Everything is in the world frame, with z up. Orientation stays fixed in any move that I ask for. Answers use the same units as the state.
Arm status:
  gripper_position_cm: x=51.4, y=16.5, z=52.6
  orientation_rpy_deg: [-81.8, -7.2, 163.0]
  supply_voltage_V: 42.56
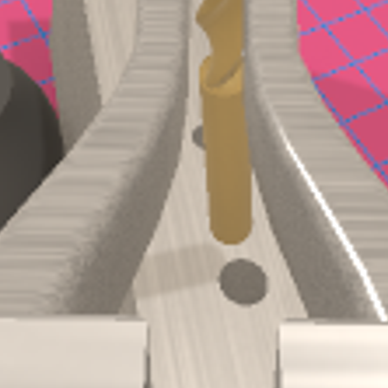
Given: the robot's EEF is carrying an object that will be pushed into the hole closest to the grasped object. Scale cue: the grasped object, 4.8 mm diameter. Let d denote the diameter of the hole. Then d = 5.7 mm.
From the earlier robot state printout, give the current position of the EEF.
x=51.4, y=16.5, z=52.6
